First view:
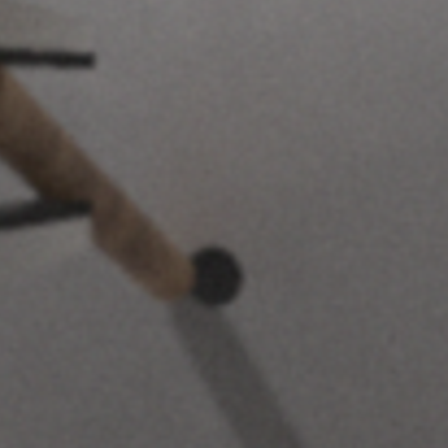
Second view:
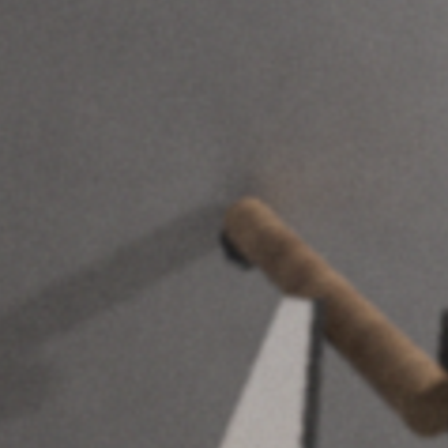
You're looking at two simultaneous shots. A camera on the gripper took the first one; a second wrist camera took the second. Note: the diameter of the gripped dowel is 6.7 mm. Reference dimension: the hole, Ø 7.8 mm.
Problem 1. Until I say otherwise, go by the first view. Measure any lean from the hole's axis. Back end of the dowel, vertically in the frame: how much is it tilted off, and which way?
21°, up
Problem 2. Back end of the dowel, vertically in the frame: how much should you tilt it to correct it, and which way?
21°, down
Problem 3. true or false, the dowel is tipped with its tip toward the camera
false
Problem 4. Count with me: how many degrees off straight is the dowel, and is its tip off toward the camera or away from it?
9 degrees, away from the camera.
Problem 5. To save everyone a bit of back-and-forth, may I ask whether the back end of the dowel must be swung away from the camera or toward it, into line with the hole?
Away
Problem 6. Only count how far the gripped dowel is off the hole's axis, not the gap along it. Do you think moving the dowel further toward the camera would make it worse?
No
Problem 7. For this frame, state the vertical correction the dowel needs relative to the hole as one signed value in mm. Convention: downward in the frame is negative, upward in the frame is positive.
-1.8 mm
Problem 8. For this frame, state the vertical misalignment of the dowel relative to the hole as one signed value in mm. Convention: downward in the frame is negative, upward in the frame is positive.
+1.8 mm
